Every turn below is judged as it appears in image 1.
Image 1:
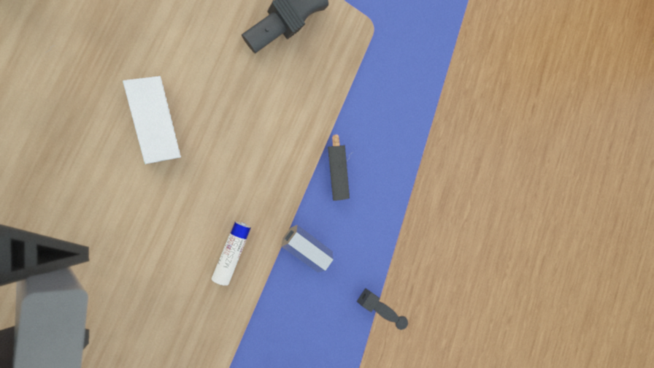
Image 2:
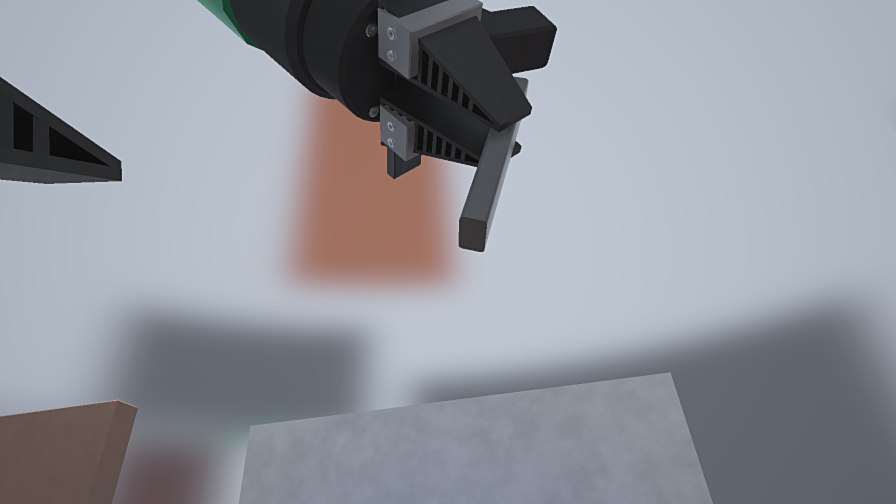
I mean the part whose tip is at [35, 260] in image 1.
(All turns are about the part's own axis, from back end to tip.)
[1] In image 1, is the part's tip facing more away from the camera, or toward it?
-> away
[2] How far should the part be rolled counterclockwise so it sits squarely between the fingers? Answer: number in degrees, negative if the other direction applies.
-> 5
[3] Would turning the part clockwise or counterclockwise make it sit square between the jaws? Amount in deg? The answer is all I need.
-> counterclockwise, 5 degrees
